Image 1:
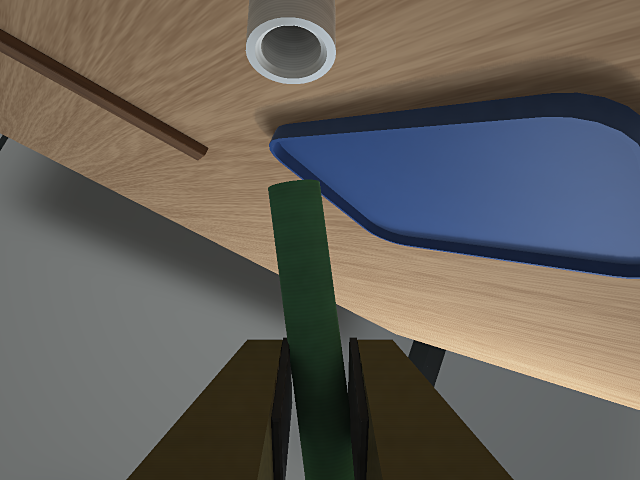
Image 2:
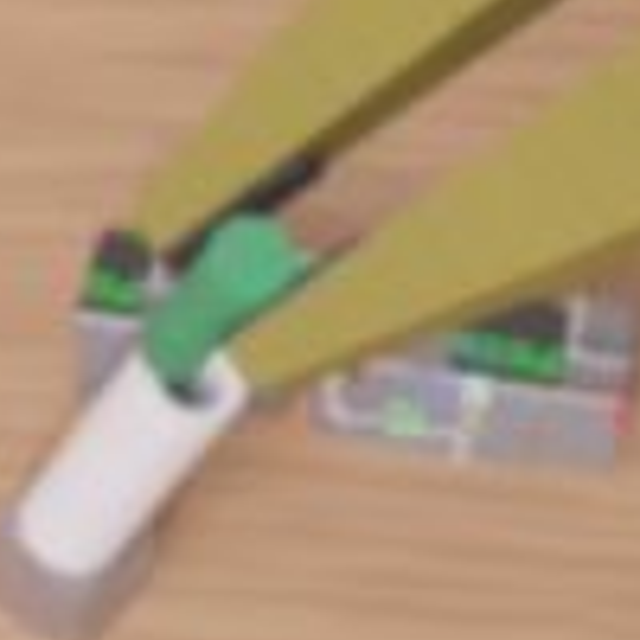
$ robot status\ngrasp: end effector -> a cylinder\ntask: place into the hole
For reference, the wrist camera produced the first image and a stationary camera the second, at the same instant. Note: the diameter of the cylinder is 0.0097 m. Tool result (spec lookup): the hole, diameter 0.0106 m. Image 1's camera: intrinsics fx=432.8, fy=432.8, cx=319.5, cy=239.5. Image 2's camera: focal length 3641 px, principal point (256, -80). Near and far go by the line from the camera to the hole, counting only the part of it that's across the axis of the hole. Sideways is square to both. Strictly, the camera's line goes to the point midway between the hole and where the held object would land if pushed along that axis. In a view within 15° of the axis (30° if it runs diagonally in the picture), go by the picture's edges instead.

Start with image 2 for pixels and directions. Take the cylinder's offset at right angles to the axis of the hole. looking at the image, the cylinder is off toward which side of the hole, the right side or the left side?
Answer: the left side

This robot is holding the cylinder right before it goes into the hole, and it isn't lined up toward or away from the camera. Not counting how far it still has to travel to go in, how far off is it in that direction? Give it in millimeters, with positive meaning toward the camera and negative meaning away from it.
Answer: +11.3 mm

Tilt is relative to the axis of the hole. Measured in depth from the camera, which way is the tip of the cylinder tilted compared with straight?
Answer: Away from the camera
